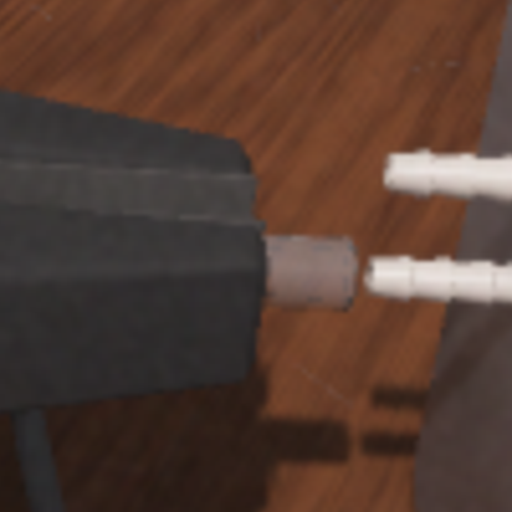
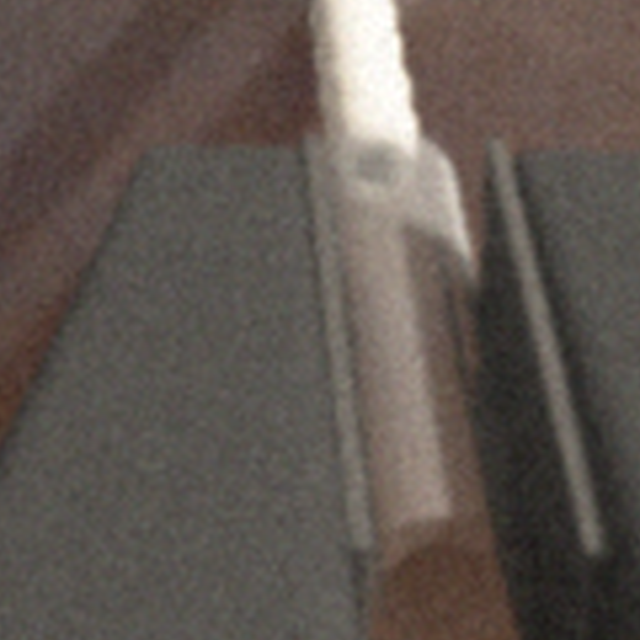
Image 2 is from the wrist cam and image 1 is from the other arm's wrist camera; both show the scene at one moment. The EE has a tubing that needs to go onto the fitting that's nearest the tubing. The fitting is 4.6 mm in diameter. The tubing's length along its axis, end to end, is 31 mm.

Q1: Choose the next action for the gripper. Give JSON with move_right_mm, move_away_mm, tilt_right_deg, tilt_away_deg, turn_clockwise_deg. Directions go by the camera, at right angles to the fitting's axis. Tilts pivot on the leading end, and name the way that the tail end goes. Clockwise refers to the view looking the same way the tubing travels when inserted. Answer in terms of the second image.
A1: {"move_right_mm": 0.1, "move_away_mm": 0.0, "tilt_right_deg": 0, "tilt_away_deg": 0, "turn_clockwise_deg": 0}
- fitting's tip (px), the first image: (369, 277)
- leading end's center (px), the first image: (350, 275)
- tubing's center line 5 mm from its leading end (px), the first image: (301, 272)
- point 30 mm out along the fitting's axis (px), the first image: (69, 261)
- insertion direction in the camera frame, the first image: [0.98, 0.07, 0.17]
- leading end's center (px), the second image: (378, 190)
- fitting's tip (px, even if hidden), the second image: (376, 170)
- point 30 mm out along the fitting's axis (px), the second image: (439, 557)
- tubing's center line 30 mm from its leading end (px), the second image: (443, 588)
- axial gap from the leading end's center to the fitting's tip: 2 mm
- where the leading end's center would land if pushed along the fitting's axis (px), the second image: (375, 170)
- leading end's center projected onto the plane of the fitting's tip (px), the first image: (369, 276)
